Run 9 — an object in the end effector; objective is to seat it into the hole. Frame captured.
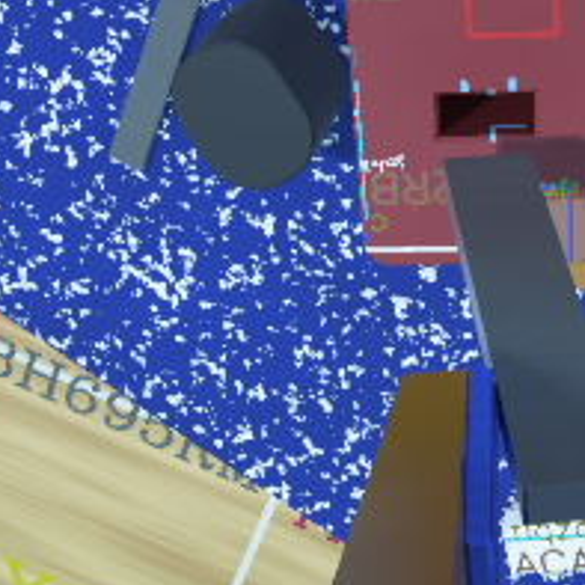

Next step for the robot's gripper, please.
Swing the object's back end 7 degrees left, pivoting on its leading end. Shift the object 2 mm towards the camera. Then slide it straight in.

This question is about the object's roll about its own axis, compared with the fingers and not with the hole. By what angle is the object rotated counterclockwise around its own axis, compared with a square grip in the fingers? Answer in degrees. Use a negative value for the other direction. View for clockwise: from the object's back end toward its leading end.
-2
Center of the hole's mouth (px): (486, 116)
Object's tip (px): (486, 170)
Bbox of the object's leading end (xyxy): [442, 151, 529, 189]
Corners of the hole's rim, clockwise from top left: (437, 96), (534, 93), (535, 136), (439, 138)
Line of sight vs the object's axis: 24 degrees
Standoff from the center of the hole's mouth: 10 mm
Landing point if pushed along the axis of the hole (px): (487, 133)
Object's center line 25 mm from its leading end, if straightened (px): (484, 276)
